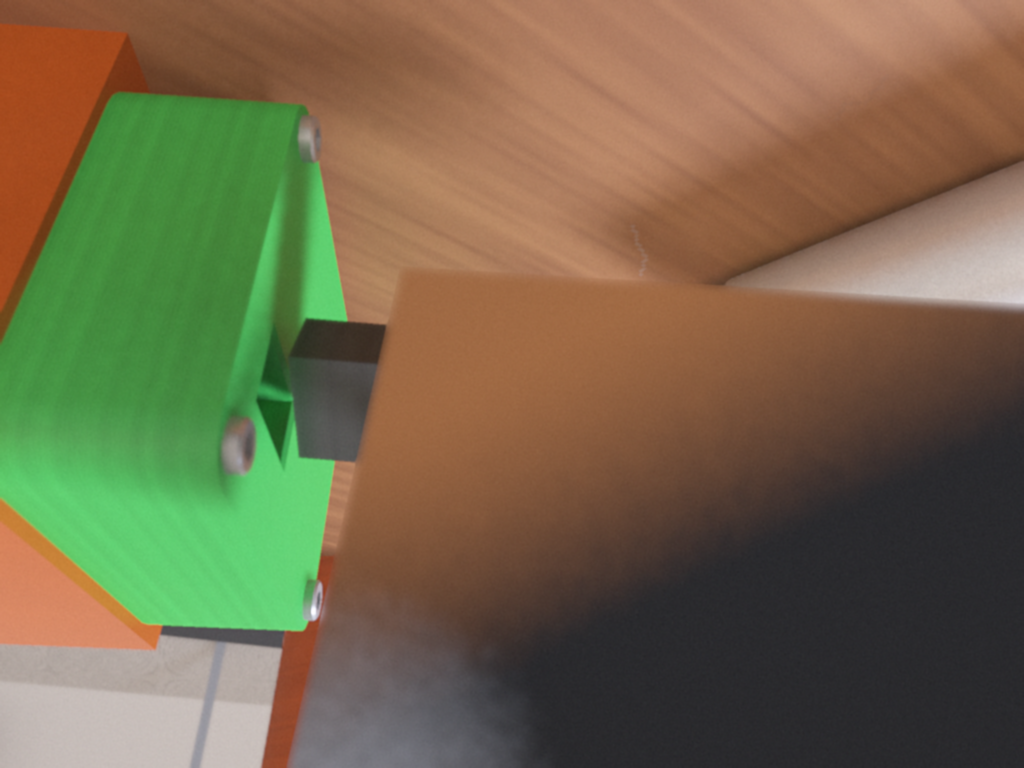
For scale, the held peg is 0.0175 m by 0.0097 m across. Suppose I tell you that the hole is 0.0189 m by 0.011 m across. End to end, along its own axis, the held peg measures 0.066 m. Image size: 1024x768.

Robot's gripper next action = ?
Turn the held peg 21° anticlockwise, as seen from its rear end. Move the held peg 1.8 mm toward the bottom of the picture and 1.2 mm nearer to the camera. Then guide it straight in.
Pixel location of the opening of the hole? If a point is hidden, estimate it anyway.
[279, 400]
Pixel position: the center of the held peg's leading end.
[302, 388]
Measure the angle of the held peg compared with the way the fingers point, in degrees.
88
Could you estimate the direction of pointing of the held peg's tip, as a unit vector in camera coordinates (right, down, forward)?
[-1.00, -0.08, -0.02]
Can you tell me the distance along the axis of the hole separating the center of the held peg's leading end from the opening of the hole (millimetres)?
2.8
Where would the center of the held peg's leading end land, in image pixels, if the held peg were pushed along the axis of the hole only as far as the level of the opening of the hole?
[282, 387]
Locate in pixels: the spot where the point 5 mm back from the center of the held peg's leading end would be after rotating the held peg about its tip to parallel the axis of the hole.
[337, 390]
